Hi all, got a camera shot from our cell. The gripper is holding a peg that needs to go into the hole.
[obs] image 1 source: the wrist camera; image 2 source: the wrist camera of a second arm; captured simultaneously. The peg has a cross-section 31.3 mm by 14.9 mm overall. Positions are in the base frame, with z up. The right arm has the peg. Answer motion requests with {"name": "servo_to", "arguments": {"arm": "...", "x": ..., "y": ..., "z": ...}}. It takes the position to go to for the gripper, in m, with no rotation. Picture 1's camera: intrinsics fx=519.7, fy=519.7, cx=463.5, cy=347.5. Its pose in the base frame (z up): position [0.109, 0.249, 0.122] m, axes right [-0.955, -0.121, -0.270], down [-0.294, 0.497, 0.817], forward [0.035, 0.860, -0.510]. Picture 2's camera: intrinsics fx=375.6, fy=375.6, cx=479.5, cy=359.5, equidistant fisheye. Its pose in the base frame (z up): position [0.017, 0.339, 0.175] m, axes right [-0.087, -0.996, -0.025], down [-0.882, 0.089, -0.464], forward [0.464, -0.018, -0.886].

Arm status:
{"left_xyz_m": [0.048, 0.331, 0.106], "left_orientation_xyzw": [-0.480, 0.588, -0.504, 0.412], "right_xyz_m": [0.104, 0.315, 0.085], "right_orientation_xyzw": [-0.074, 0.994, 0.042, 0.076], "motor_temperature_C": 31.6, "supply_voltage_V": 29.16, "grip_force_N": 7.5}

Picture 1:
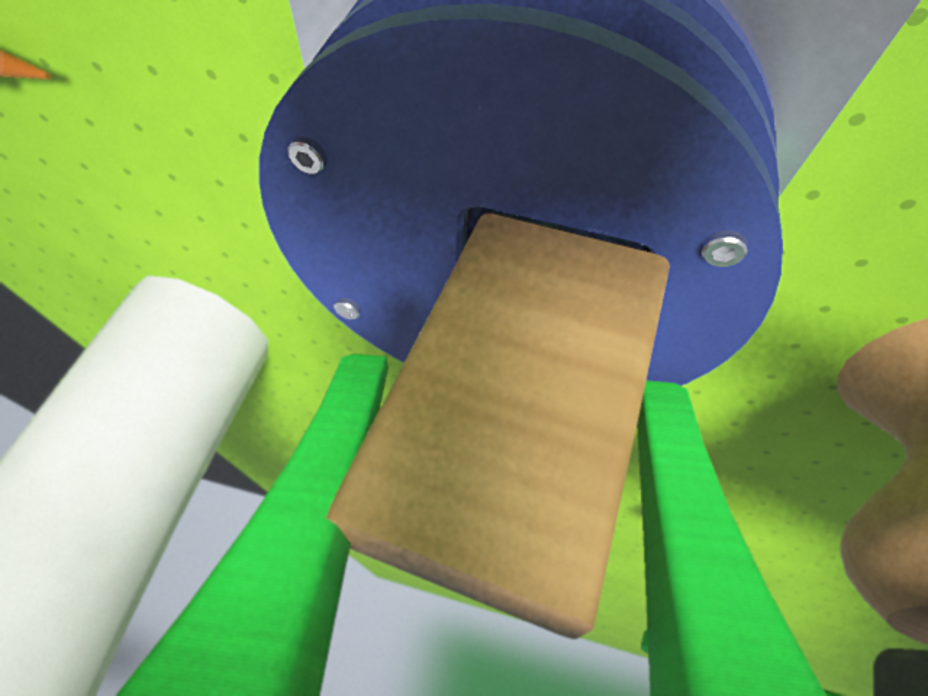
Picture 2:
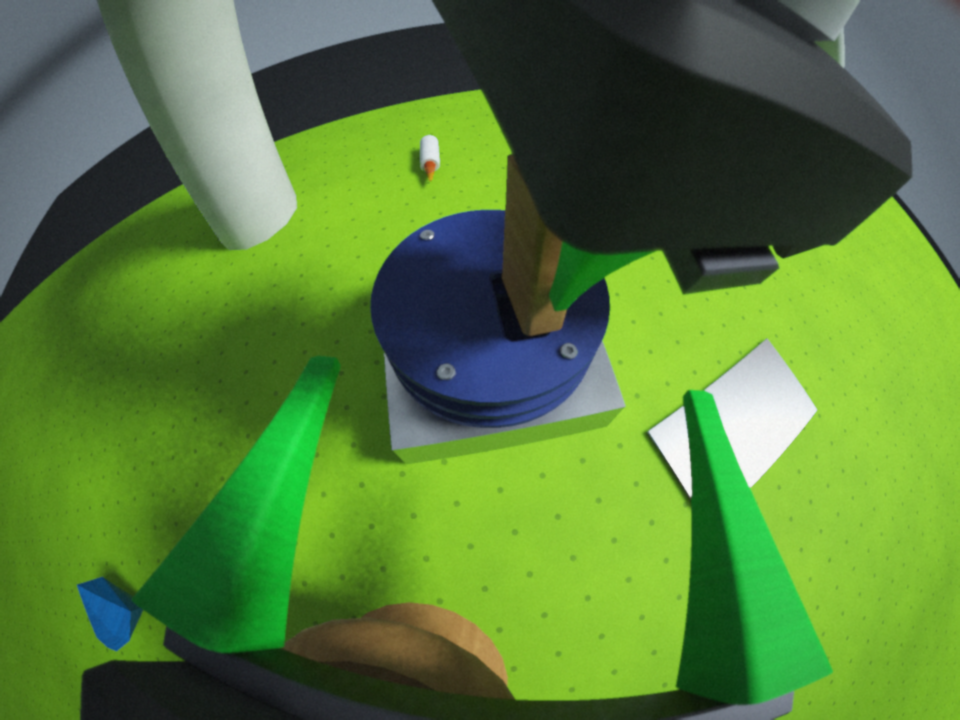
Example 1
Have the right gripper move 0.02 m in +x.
{"name": "servo_to", "arguments": {"arm": "right", "x": 0.124, "y": 0.315, "z": 0.085}}

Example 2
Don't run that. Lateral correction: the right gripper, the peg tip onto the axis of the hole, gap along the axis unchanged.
{"name": "servo_to", "arguments": {"arm": "right", "x": 0.106, "y": 0.319, "z": 0.085}}
